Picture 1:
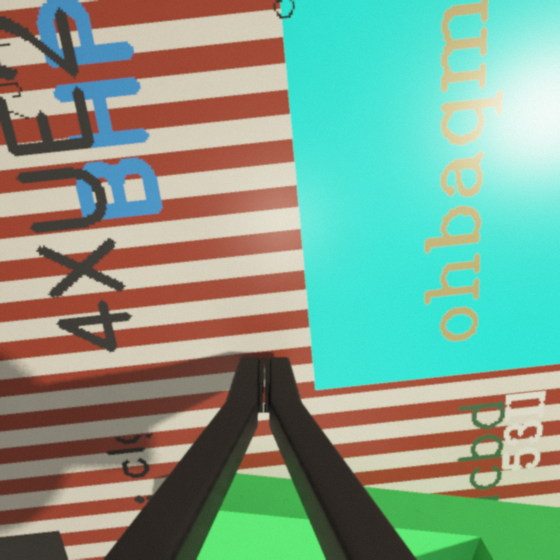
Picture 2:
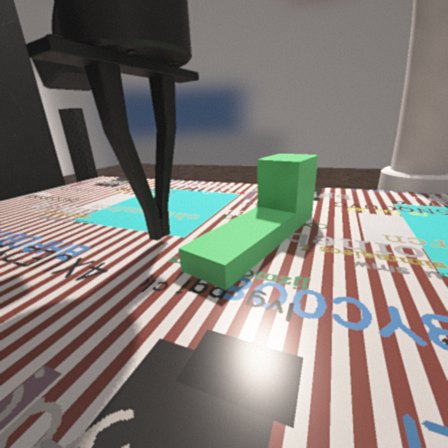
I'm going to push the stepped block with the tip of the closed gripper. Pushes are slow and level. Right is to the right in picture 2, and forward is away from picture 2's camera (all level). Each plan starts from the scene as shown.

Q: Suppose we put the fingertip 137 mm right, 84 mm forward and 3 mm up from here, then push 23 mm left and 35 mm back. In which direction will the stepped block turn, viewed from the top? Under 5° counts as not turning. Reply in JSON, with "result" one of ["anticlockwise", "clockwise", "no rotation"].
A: {"result": "no rotation"}

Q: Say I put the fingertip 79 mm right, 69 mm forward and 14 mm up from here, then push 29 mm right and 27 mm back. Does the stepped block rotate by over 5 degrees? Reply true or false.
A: true

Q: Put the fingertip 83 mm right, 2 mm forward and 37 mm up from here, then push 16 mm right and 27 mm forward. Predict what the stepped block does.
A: It slides along with almost no turn.

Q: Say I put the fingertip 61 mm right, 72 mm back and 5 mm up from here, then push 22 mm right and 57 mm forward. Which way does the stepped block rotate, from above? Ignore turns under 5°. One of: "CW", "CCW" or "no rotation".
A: CW

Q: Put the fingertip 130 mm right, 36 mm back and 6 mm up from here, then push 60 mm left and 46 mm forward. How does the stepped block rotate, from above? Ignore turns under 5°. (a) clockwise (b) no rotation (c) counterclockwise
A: a

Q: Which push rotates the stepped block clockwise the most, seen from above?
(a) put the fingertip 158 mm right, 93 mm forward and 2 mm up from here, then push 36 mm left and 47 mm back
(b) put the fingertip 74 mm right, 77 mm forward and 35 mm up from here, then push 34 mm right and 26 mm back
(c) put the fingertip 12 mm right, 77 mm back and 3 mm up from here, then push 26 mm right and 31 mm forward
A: (b)

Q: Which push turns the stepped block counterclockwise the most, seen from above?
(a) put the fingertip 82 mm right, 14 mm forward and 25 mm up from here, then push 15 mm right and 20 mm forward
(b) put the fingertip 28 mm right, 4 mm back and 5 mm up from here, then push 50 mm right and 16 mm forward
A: (b)

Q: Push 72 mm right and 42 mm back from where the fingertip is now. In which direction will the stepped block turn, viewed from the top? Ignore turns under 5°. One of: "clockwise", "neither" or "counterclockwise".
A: counterclockwise

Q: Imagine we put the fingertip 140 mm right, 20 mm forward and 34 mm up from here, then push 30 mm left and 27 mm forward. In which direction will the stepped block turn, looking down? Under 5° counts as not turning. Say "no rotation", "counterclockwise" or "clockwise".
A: counterclockwise

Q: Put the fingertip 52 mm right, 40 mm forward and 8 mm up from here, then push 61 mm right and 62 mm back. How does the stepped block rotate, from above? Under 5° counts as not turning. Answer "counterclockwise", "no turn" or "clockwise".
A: counterclockwise
